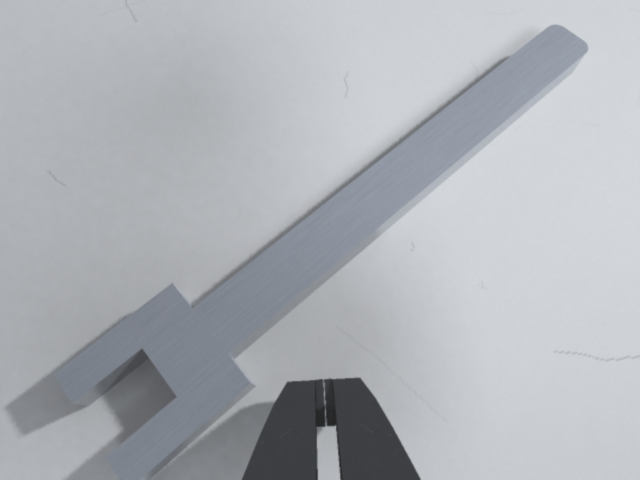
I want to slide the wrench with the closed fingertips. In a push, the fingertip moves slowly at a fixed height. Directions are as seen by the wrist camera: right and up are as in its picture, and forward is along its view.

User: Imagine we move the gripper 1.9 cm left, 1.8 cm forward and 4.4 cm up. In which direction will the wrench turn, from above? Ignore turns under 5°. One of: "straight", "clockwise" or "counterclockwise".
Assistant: clockwise

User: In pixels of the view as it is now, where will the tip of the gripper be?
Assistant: (260, 222)

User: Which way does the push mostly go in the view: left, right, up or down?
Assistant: up

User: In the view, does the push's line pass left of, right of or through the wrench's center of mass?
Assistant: Left of it

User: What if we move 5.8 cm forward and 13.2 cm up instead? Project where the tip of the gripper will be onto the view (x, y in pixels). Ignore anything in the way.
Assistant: (322, 0)
